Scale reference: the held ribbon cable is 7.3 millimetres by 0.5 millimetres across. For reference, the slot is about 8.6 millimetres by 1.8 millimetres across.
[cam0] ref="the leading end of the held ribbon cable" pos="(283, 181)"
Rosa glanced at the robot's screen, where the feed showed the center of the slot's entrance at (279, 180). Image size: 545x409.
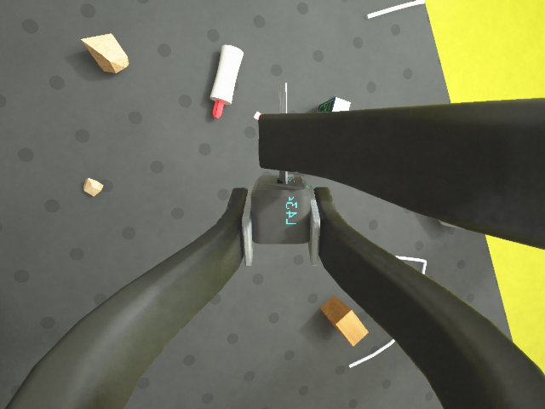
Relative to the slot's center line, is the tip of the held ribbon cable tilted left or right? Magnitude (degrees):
0.0 degrees
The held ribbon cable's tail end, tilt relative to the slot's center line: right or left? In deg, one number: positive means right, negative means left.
0.0
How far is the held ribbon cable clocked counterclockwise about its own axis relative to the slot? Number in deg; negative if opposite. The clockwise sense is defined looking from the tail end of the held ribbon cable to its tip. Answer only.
16.8
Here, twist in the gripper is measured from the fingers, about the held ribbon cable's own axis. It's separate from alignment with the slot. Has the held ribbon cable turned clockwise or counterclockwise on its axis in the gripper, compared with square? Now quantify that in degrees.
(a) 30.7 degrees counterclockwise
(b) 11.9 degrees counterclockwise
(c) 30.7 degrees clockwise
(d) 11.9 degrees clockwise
c
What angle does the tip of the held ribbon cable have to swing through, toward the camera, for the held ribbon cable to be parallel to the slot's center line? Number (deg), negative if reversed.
0.0
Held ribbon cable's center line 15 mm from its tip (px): (282, 133)
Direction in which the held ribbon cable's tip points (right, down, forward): [0.01, 0.96, 0.27]
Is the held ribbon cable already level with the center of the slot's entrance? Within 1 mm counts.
Yes
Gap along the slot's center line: 0.2 mm
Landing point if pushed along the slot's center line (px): (283, 182)
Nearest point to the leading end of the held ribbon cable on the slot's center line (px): (279, 180)
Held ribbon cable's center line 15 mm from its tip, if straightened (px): (282, 133)
